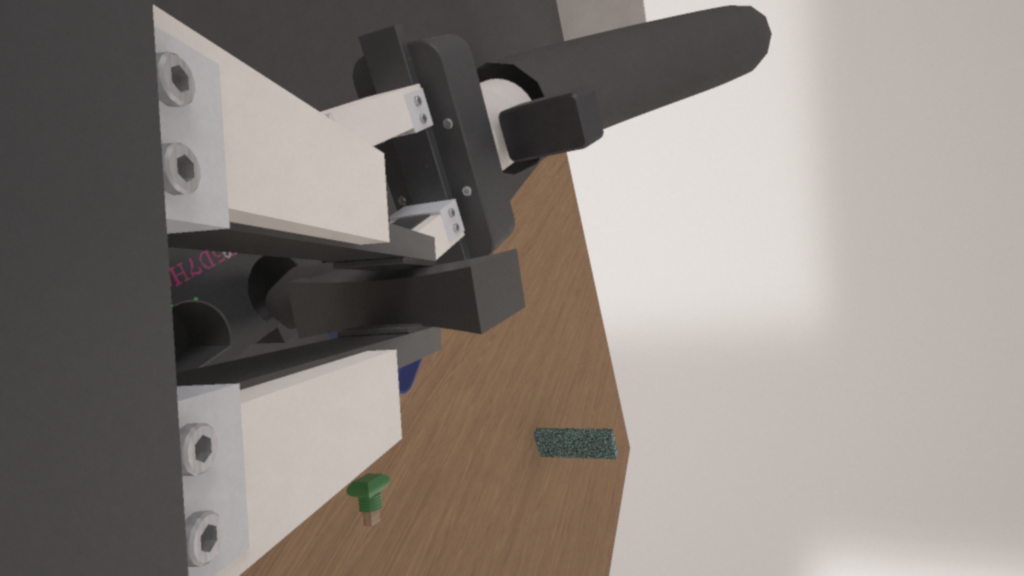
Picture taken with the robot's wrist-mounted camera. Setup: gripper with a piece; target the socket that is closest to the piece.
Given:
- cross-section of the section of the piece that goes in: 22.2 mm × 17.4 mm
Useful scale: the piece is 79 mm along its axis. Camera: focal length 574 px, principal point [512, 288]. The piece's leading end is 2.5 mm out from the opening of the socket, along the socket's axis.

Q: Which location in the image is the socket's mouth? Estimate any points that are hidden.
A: [278, 288]

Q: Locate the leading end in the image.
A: [279, 302]

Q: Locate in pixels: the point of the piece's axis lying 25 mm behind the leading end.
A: [340, 298]

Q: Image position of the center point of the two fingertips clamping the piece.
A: [407, 295]

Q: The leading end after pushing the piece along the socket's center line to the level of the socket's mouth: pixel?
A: [274, 302]

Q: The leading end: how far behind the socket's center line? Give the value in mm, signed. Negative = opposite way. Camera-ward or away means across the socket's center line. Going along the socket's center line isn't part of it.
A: -2.3

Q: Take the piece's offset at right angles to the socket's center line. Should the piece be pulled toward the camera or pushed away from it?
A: pushed

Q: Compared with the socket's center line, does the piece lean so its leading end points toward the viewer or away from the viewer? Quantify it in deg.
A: 0.0 degrees

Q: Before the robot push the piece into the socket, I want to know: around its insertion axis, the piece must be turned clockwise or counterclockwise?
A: Counterclockwise

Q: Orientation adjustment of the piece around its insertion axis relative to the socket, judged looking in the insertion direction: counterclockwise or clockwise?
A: counterclockwise

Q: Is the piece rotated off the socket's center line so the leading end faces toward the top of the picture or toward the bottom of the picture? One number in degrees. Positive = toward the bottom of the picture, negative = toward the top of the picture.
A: 0.0
